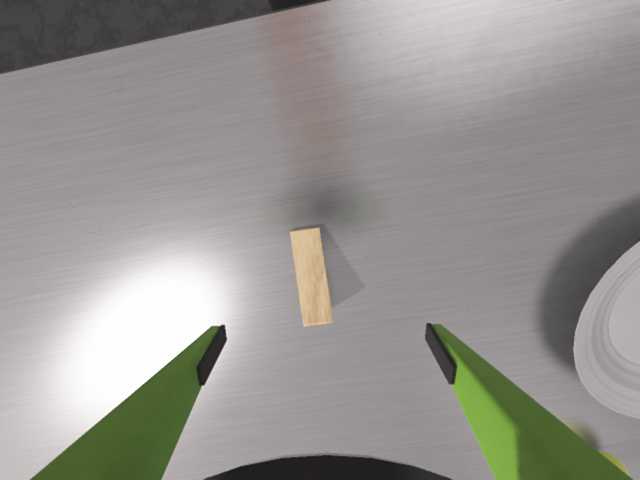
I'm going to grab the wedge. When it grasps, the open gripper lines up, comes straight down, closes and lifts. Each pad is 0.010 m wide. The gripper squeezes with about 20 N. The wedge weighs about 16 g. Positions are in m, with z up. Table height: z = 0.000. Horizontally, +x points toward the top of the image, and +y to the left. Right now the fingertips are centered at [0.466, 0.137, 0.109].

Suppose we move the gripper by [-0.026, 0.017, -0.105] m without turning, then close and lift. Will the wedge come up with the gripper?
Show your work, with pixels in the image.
Open fingertips: [247, 285] and [362, 284]
Their height above the table: 0.004 m
Way in: clear.
The fingers overlap it by 0.014 m from their tips.
Width at the pads: 0.024 m
Once gripped, the pads press on it head-on.
Weight: about 16 g
Center of mass: [313, 285], 0.001 m horizontally from the middle of where it's gripped
The pads can hold that.
Answer: Yes

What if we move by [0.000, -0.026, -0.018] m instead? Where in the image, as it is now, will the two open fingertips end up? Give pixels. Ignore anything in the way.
[281, 313] and [459, 312]

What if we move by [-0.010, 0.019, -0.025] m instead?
[209, 321] and [378, 320]

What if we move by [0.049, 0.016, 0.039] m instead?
[127, 278] and [431, 275]
